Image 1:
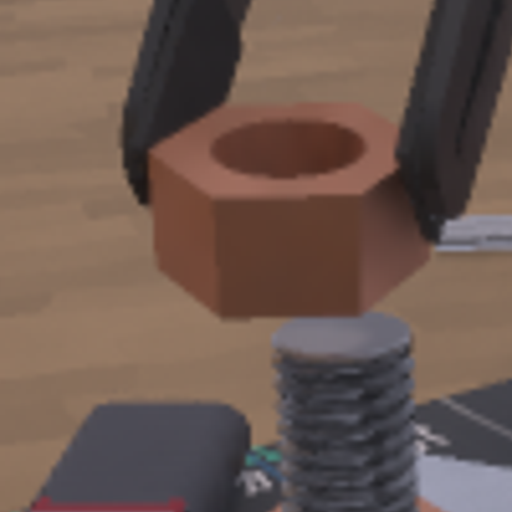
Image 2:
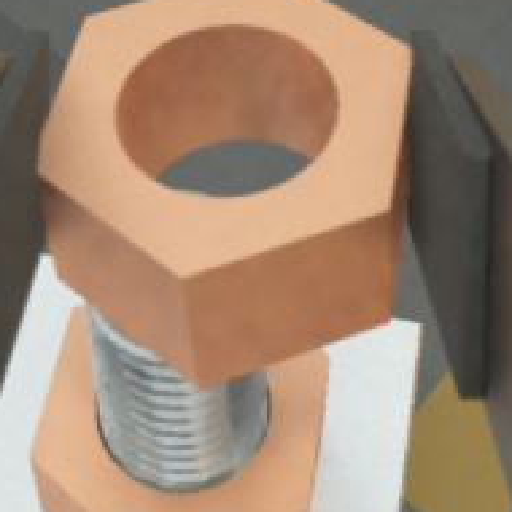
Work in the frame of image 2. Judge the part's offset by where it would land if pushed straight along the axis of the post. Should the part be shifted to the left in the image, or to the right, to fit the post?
It should be shifted to the left.

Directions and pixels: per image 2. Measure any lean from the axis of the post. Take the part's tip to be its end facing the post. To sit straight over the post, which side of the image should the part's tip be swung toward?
Left

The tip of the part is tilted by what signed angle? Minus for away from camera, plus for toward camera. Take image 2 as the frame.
+7°

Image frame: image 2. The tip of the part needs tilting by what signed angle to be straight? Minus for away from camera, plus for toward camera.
-7°
